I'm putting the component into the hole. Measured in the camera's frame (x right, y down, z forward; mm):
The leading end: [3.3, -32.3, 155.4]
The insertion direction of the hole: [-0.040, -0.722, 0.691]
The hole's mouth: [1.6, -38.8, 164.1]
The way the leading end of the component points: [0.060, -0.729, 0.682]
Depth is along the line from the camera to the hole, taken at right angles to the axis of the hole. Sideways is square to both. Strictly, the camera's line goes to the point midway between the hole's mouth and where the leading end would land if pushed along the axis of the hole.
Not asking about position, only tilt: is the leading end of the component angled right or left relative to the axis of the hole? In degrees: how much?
Right, 6 deg
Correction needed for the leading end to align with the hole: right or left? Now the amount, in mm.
Left, 1 mm
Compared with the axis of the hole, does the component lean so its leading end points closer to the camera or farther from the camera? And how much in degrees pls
0 deg
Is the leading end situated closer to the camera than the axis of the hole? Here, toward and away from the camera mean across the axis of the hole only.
Yes
